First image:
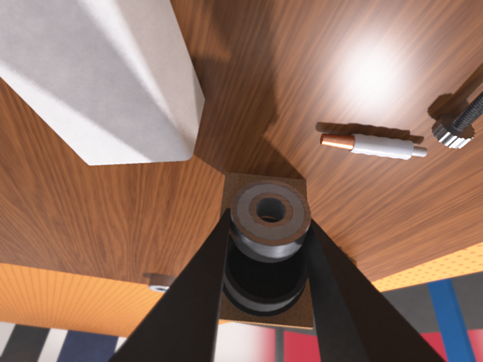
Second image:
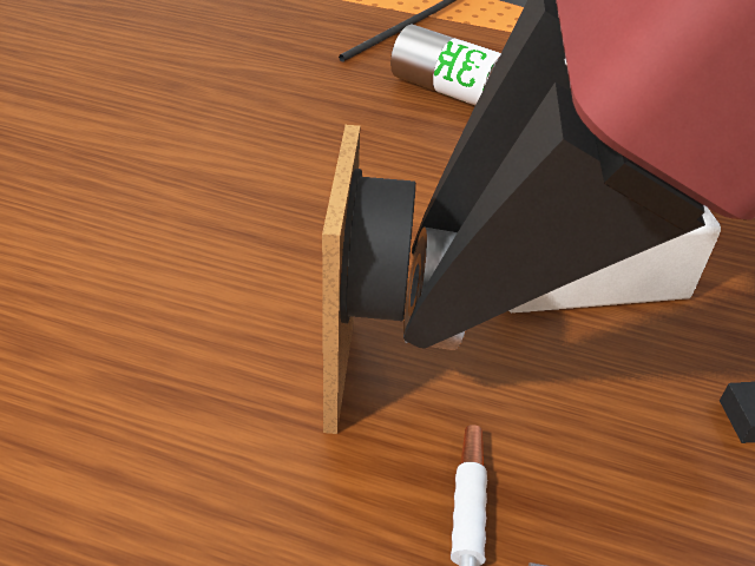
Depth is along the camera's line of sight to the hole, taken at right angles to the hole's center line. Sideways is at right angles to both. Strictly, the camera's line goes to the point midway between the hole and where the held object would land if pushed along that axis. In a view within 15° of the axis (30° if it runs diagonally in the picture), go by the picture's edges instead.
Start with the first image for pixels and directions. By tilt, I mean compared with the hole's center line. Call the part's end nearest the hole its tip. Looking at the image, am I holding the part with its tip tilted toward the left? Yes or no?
No
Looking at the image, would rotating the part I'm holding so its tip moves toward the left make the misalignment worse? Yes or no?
No
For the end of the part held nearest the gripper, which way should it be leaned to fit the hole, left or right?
right
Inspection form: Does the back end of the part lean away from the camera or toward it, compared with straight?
The back end leans 6° away from the camera.
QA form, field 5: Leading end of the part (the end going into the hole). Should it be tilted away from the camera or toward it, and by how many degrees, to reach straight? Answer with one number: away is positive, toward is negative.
6°
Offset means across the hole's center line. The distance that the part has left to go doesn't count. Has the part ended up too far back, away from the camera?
Yes
